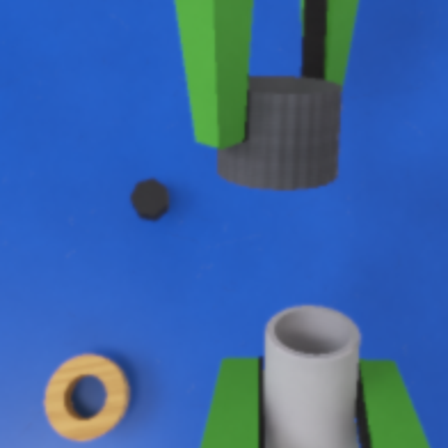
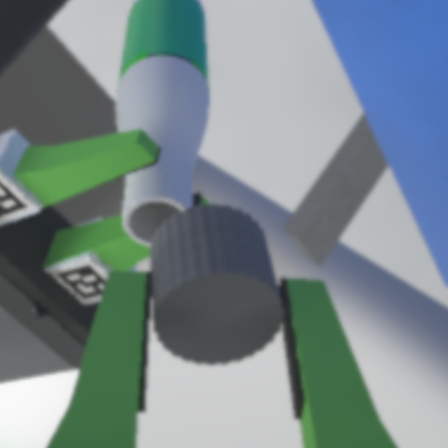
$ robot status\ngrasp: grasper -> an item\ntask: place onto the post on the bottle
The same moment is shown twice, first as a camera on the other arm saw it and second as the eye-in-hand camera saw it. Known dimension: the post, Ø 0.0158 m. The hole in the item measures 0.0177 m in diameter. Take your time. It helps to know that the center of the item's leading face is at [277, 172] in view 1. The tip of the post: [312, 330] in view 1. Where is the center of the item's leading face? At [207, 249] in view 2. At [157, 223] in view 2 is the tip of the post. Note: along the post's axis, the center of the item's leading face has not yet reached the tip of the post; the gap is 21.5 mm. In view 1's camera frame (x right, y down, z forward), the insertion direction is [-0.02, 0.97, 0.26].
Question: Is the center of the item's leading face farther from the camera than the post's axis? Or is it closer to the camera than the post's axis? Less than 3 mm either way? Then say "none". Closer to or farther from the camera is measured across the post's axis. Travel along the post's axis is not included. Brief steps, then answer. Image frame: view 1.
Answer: View 1: leading end at [277, 172], post at [312, 330]
View 2: leading end at [207, 249], post at [157, 223]
Let g be the gap along the axis, d the offset away from view 1's camera, and s the offset to the right in view 1
s ≈ -7.2 mm
In view 1 it looks 26.9 mm out along the axis: 0.84 g + 0.55 d + 0.02 s = 26.9
In view 2 it looks 4.3 mm out along the axis: 0.7 g - 0.4 d + 0.59 s = 4.3
Solving: g = 21.5 mm, d = 16.3 mm
Answer: farther

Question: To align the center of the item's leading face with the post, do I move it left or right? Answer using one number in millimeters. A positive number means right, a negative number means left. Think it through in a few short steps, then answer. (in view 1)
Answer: Leading end at [277, 172], post at [312, 330]
Gap along the axis ≈ 21.5 mm
Pushed straight on, it lands at [274, 278]
Its miss has a component of 39.9 px left
Scale that way ≈ 5.57 px/mm
Offset = 39.9 / 5.57 = 7.2 mm
Answer: 7.2

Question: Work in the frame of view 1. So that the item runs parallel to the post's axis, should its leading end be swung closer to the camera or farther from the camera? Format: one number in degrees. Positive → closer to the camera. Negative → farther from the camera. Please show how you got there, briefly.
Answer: If it were straight, the item would be seen about 69° from end-on
It's seen about 74° from end-on
Its back end leans 74 - 69 = 5° farther from the camera, so its leading end points closer to the camera
Answer: -5
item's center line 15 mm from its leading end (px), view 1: [280, 91]
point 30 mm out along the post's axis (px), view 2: [151, 340]
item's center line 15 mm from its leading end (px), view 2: [217, 314]
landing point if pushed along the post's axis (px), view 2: [205, 172]
